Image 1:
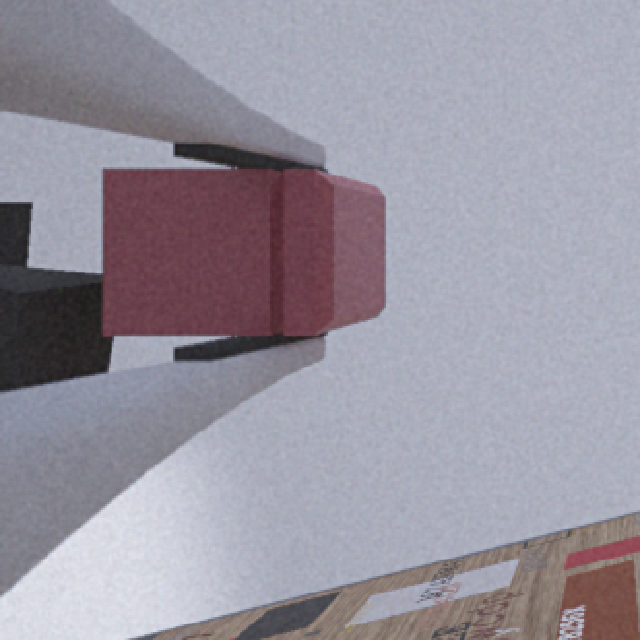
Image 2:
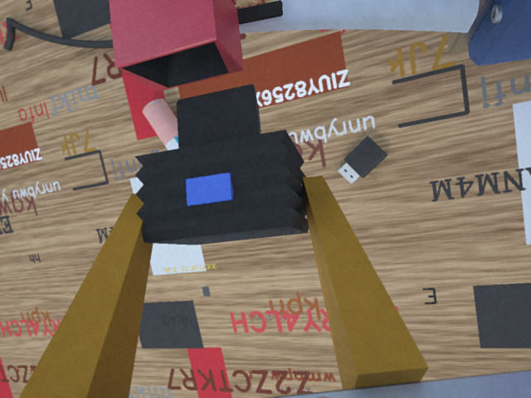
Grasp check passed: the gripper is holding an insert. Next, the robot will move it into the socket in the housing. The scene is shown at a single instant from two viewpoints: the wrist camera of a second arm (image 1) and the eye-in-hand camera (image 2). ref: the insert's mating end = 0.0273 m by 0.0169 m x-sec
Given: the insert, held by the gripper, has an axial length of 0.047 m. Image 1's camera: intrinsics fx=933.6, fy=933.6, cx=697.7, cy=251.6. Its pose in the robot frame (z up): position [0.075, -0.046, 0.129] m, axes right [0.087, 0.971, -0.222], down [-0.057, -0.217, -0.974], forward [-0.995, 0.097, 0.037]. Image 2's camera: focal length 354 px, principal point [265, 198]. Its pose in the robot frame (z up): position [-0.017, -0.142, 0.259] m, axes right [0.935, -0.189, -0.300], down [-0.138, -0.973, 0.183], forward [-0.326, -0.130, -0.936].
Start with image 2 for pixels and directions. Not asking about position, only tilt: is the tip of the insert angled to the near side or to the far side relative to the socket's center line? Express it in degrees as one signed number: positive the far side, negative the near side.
+5
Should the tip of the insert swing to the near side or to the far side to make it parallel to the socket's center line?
Near side
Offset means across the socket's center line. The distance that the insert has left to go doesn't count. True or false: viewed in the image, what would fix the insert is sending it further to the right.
False
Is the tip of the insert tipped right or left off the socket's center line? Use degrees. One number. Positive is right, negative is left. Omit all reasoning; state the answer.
+2
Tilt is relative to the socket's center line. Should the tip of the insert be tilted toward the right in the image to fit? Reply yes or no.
no
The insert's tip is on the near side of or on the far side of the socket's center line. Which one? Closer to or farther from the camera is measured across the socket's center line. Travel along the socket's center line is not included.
Far side
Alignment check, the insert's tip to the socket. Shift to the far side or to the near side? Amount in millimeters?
8.6 mm to the near side
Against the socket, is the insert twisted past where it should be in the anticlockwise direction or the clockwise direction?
clockwise
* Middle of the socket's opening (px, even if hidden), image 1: [161, 252]
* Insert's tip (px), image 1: [72, 341]
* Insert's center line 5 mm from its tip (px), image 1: [36, 338]
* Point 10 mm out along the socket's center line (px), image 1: [92, 252]
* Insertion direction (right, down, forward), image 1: [1.00, 0.00, 0.09]
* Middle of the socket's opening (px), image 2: [183, 69]
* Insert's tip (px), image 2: [223, 101]
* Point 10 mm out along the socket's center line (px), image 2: [186, 99]
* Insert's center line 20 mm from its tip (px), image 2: [227, 157]
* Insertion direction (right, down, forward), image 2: [-0.12, -0.99, 0.08]
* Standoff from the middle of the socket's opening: 8.6 mm
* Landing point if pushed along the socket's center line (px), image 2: [220, 78]
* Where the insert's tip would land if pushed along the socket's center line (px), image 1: [135, 340]
